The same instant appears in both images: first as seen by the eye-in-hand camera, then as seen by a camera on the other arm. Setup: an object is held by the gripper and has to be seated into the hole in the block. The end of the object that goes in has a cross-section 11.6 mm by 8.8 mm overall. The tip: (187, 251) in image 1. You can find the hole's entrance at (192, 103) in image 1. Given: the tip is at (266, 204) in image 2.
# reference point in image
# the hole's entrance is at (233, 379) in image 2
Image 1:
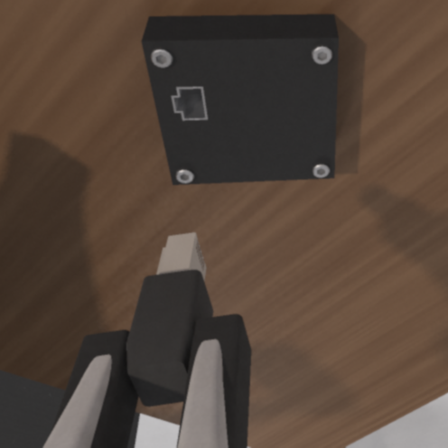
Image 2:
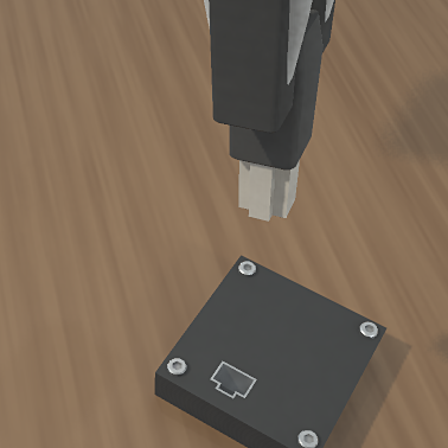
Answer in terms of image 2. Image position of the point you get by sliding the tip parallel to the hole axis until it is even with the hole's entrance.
(228, 359)
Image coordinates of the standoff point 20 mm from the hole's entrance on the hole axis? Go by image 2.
(242, 348)
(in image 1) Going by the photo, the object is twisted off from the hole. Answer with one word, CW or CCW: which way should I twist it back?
CW
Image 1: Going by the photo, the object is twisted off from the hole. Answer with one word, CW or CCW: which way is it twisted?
CCW
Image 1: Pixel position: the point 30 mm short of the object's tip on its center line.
(169, 346)
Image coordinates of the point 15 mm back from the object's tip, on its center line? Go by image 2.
(270, 147)
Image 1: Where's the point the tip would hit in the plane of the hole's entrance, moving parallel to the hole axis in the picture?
(208, 90)
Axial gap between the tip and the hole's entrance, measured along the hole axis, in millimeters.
71.8 mm
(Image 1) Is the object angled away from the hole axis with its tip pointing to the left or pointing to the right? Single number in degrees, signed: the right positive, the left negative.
2
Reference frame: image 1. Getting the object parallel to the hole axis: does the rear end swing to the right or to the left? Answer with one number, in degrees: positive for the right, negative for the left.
2
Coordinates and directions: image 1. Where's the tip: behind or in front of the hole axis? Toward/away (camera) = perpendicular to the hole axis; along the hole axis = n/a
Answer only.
in front
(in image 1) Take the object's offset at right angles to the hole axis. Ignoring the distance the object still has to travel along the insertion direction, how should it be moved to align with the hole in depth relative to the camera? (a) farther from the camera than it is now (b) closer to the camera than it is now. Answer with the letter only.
a
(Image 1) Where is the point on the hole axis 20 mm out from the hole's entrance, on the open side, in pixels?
(186, 140)
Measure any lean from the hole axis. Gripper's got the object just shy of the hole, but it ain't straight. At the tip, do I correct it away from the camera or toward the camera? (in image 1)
Toward
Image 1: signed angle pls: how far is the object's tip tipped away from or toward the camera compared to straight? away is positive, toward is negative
+8°
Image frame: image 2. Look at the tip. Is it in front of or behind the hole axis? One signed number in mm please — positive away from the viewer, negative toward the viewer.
7.3
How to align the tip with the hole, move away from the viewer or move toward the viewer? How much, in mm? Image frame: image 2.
toward, 7.3 mm
